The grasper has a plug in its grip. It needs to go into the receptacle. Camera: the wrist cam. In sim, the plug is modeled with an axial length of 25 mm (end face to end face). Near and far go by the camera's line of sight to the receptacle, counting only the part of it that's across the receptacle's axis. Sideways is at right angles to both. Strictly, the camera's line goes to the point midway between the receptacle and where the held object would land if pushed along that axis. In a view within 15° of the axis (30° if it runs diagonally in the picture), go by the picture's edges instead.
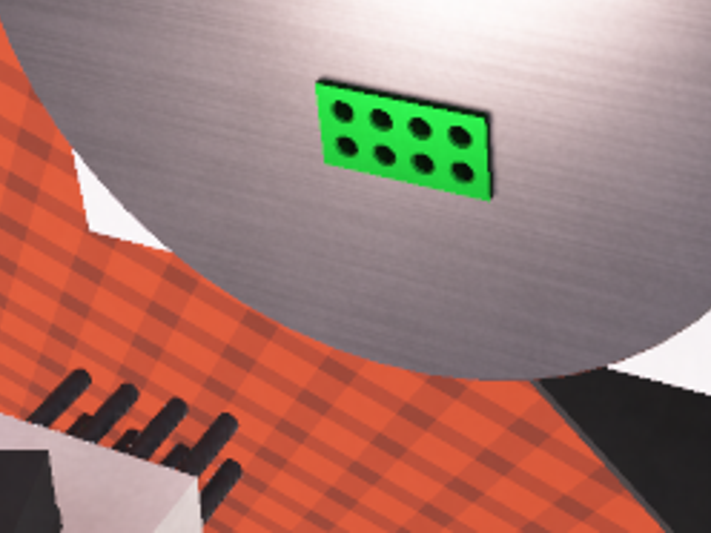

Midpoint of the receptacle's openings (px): (401, 142)
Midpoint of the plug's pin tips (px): (156, 421)
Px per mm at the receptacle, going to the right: 8.5
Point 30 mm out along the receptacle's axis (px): (270, 317)
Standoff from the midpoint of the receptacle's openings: 47.9 mm
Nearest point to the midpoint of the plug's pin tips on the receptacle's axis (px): (166, 455)
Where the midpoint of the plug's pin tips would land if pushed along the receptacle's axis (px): (396, 113)

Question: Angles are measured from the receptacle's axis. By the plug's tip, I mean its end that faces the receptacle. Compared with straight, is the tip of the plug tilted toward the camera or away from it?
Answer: The tip is tilted 5° away from the camera.

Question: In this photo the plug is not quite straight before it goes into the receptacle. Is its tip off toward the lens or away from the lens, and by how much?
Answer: Away from the lens, 5°

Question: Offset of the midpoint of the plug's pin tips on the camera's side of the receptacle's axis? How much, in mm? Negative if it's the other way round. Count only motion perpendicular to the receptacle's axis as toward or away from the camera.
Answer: 3.1

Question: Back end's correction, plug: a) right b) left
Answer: a

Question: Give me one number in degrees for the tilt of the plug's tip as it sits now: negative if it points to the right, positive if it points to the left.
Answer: -3°
